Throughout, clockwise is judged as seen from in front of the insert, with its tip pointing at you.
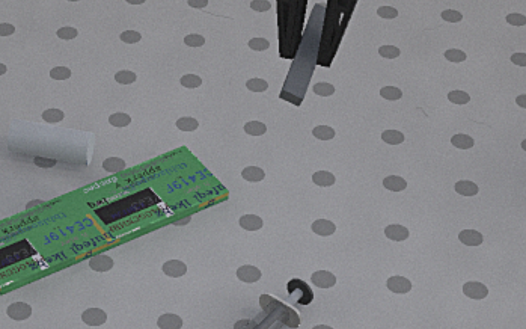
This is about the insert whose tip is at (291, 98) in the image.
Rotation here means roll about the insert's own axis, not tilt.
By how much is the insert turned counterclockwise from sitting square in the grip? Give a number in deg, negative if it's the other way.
-18
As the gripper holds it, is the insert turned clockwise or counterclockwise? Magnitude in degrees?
clockwise, 18°
